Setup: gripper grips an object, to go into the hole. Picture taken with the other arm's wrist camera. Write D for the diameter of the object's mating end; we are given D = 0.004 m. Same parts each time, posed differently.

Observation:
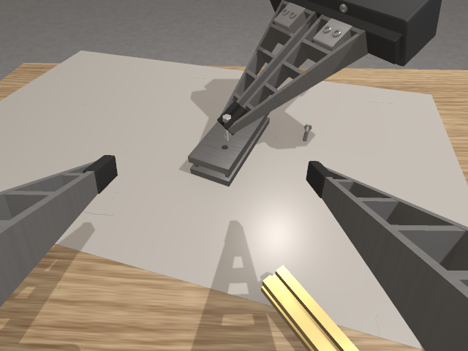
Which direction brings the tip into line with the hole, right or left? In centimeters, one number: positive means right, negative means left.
-0.25
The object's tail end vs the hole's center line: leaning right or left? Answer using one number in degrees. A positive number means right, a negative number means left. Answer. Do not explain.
0
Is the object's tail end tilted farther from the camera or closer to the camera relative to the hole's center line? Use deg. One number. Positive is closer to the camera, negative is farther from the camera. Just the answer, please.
0
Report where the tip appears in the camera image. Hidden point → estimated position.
(227,139)
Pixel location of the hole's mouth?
(224,147)
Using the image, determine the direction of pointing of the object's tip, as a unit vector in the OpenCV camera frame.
[0.00, 0.66, 0.75]

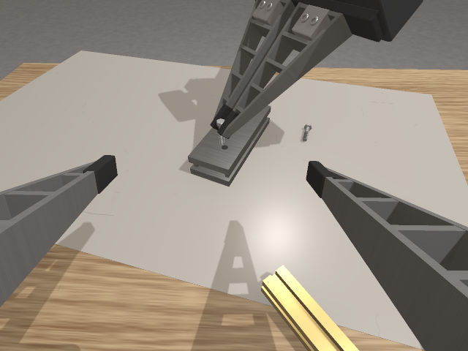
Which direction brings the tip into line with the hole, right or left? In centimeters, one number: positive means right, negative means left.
0.20
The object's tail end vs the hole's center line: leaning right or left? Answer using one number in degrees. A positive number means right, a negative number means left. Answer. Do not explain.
0
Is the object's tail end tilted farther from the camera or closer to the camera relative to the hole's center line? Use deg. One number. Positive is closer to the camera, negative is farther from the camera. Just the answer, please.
0
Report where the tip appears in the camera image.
(221,143)
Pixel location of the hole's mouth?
(224,147)
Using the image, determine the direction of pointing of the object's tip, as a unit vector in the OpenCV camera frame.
[0.01, 0.66, 0.75]

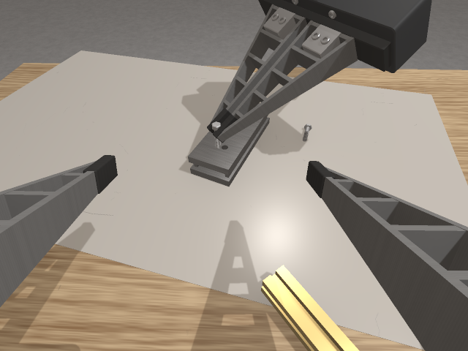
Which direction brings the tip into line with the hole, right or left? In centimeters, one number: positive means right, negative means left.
0.51
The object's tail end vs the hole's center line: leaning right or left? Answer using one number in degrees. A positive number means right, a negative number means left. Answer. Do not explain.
-1
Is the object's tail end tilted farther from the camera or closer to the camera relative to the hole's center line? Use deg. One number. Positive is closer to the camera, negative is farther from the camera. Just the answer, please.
1
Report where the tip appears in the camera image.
(218,147)
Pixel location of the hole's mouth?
(224,147)
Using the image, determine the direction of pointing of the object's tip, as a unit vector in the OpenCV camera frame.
[0.01, 0.66, 0.75]

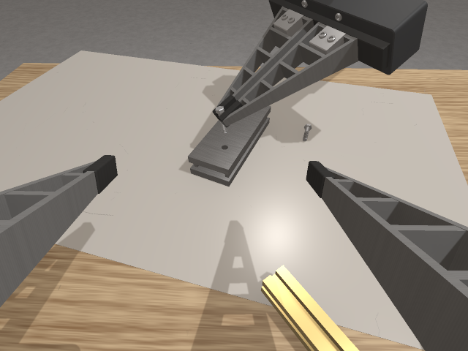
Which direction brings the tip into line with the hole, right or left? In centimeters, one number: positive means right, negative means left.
-0.08
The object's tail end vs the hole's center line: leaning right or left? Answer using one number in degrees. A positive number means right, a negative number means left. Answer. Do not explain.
-9
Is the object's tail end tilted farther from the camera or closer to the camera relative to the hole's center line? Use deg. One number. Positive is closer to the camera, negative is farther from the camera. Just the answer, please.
-5
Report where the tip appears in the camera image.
(225,132)
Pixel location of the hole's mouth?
(224,147)
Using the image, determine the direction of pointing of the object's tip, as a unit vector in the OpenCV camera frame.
[0.17, 0.71, 0.68]

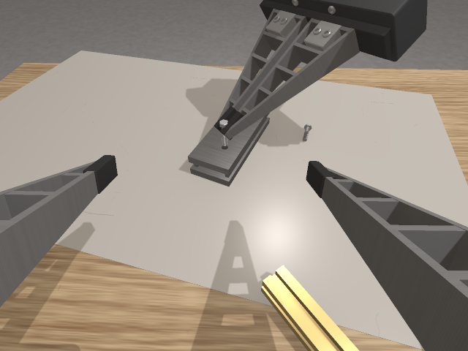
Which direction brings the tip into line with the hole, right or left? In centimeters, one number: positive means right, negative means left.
-0.01
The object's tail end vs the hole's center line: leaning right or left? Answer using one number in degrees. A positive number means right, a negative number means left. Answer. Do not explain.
0
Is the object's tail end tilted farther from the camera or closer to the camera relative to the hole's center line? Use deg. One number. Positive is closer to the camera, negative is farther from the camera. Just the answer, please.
0
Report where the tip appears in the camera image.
(224,144)
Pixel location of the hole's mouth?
(224,147)
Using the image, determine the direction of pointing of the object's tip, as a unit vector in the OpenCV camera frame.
[0.00, 0.66, 0.75]

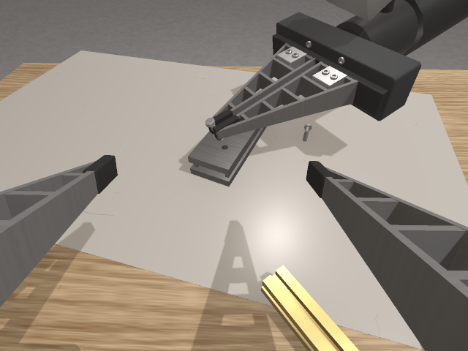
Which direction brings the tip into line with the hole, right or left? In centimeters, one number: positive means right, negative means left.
0.21
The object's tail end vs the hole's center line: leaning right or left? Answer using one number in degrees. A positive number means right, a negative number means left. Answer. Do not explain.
-21
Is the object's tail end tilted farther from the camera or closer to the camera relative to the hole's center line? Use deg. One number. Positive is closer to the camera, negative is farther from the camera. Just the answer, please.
12
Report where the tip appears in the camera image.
(221,139)
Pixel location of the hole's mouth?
(224,147)
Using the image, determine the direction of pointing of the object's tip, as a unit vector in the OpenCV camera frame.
[0.35, 0.44, 0.82]

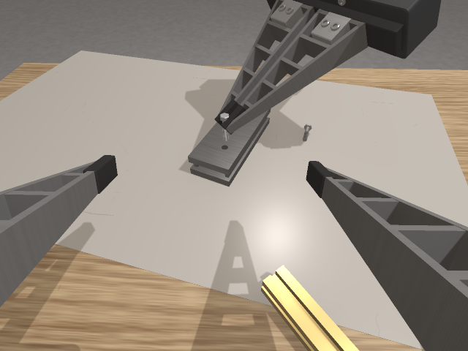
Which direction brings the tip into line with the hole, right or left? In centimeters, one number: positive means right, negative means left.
-0.12
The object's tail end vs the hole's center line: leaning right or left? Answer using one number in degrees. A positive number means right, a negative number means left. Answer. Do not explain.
-1
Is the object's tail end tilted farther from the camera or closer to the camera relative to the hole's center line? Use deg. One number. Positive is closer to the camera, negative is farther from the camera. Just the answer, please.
-1
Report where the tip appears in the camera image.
(225,139)
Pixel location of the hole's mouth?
(224,147)
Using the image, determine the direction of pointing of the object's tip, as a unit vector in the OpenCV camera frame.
[0.02, 0.68, 0.73]

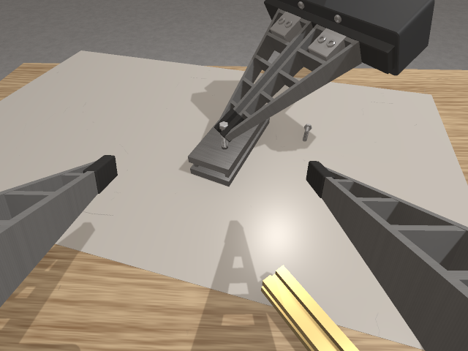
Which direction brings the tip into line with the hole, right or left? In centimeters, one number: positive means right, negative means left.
0.00
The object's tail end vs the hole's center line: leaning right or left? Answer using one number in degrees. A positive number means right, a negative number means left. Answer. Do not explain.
0
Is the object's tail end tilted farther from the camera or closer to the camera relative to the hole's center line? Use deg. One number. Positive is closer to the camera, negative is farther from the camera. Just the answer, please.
0
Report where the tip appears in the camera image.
(224,146)
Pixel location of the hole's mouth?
(224,147)
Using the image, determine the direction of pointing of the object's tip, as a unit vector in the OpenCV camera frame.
[0.00, 0.66, 0.75]
